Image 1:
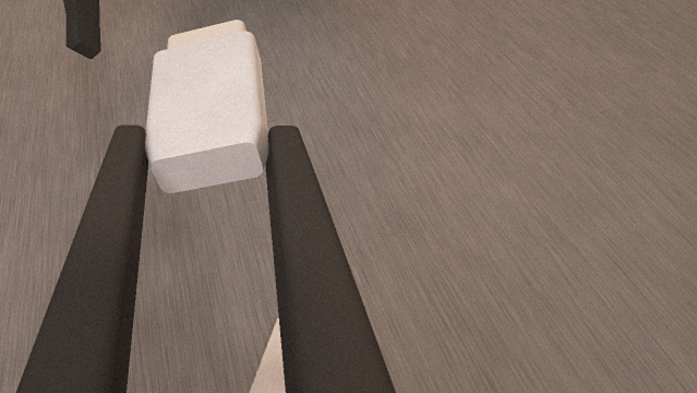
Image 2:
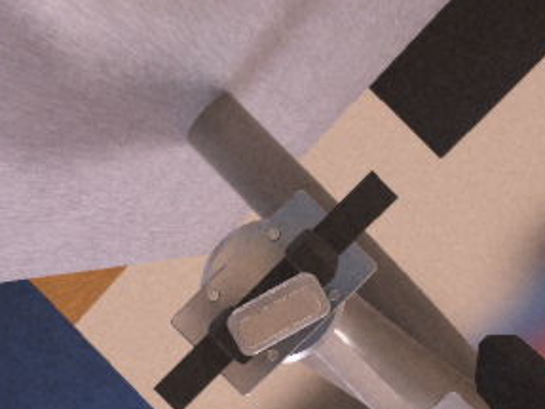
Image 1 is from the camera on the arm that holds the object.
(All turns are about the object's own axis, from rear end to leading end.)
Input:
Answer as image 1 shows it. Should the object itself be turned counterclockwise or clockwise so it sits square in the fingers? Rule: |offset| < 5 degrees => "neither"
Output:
Clockwise
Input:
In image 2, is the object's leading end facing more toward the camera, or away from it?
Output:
Toward
